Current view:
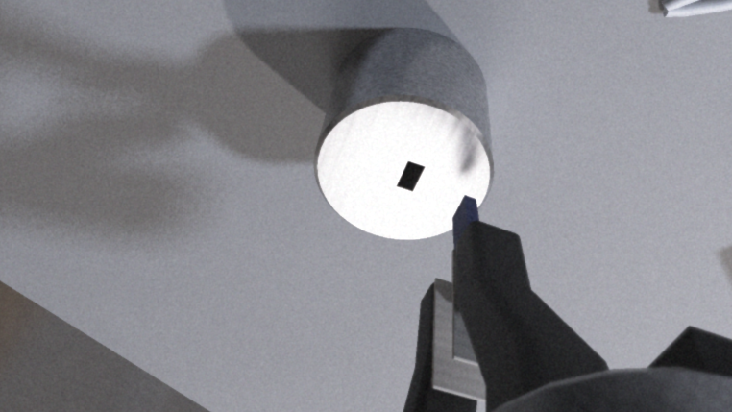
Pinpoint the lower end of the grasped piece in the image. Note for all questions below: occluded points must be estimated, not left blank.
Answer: x=464, y=208

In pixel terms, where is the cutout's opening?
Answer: x=410, y=176

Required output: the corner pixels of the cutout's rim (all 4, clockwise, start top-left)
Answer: x=408, y=161, x=424, y=166, x=412, y=191, x=396, y=186

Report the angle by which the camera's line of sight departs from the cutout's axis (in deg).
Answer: 37

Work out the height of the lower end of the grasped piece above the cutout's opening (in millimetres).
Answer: 8.5

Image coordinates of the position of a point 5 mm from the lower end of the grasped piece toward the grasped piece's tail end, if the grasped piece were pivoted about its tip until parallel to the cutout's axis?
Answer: x=464, y=220

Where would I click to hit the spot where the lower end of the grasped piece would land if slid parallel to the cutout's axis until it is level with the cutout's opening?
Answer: x=463, y=188

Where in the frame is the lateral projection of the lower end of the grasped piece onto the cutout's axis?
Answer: x=408, y=196

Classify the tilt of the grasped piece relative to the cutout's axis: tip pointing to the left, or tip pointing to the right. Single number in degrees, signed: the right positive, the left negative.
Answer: -2

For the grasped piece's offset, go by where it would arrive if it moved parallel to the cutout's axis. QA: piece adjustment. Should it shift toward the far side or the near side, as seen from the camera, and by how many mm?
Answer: Near side, 3.6 mm

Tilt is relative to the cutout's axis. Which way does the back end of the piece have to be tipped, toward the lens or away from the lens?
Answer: Away from the lens

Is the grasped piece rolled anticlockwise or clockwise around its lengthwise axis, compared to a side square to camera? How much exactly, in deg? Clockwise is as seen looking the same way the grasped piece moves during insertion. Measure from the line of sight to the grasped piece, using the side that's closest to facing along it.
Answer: 29 deg clockwise

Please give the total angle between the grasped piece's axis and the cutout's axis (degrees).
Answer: 8
